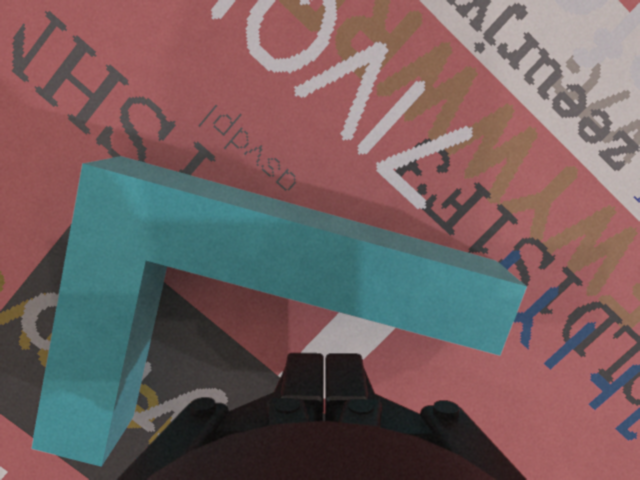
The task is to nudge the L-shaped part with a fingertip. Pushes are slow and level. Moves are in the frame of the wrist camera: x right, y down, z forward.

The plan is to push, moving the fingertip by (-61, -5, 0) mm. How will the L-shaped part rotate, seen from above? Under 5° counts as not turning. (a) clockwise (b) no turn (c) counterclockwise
a

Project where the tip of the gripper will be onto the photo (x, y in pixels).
(58, 371)

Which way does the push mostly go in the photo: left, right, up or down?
left

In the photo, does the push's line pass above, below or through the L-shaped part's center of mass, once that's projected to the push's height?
Below it
